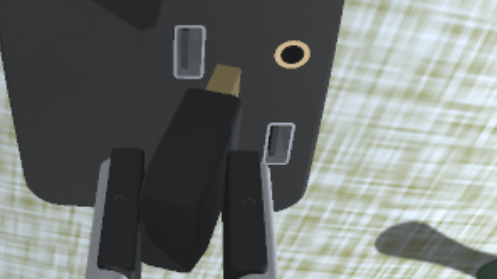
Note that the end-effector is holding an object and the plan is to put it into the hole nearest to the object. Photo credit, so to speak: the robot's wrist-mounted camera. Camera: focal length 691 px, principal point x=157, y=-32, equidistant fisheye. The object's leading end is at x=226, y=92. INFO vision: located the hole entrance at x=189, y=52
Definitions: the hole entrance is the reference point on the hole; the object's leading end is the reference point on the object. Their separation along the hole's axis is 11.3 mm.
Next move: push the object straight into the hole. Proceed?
No. Swing the object's back end 14° to the right and 9° further from the camera, pivoting on its tip. Move the object 7 mm to the left and 1 mm nearer to the camera. Then guide it straight in.

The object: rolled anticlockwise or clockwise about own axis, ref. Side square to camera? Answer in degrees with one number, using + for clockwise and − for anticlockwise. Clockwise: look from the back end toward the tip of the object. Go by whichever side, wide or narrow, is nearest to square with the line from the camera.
-14
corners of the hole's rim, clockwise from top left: x=177, y=27, x=202, y=27, x=200, y=76, x=176, y=75
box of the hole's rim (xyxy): [176, 27, 202, 76]
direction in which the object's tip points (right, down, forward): [0.30, -0.39, 0.87]
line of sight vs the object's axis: 36°
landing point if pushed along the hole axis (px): x=225, y=54
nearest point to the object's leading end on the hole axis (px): x=188, y=91
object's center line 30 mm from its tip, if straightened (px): x=231, y=224
